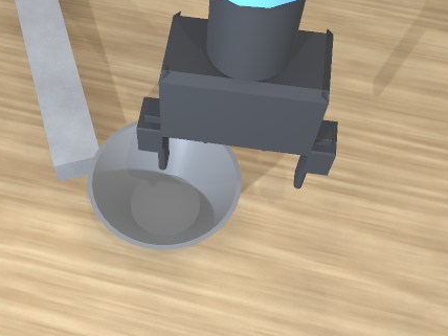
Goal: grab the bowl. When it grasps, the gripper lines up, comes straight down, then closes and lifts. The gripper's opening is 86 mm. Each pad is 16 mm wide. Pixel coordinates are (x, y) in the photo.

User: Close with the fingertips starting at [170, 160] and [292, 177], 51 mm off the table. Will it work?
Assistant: No.
